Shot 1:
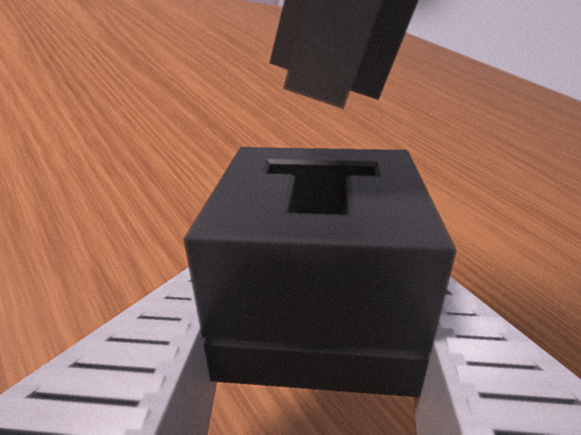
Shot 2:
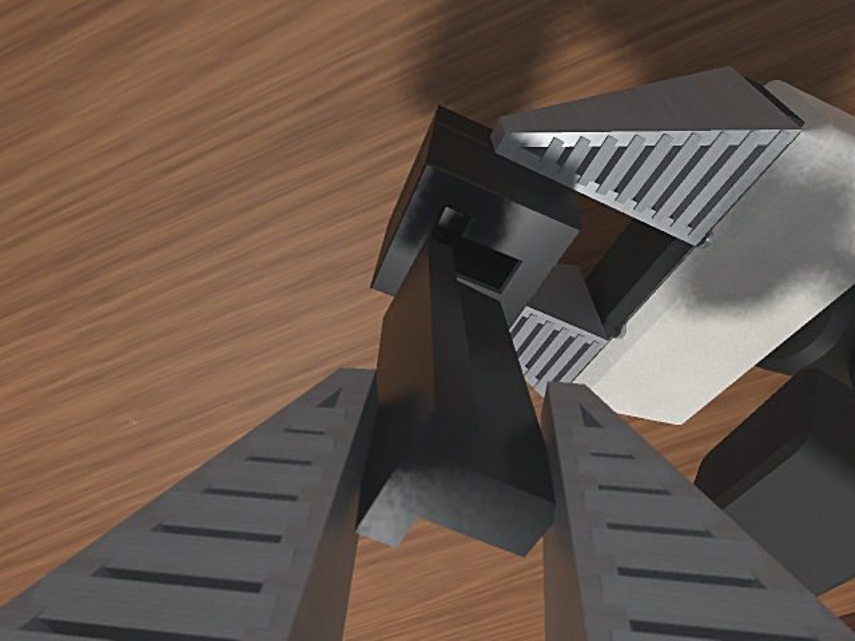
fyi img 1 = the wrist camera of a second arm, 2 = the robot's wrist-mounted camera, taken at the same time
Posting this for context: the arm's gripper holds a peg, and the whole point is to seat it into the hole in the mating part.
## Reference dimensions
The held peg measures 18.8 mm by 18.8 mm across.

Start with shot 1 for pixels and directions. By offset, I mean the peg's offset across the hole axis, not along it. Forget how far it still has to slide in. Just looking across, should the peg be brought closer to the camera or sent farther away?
closer

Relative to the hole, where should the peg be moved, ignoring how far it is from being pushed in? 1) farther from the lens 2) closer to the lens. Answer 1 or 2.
2

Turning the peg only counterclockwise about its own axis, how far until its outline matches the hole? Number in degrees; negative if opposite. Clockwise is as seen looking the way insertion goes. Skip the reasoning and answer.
+5

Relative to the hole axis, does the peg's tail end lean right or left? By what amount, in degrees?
Right, 17°

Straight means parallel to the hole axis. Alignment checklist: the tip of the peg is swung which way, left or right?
left

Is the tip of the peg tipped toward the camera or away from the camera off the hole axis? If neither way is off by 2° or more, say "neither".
neither

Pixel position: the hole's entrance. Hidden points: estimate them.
[319, 183]

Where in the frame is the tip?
[320, 86]

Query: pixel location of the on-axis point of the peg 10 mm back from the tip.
[343, 15]

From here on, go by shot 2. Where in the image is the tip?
[447, 298]

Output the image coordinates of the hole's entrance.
[469, 261]

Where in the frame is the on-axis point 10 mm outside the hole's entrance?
[466, 290]

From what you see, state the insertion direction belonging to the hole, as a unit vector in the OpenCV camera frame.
[0.10, -0.66, 0.74]

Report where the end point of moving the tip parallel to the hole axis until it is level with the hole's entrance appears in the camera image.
[452, 255]

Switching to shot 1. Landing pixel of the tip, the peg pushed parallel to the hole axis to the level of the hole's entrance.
[318, 174]
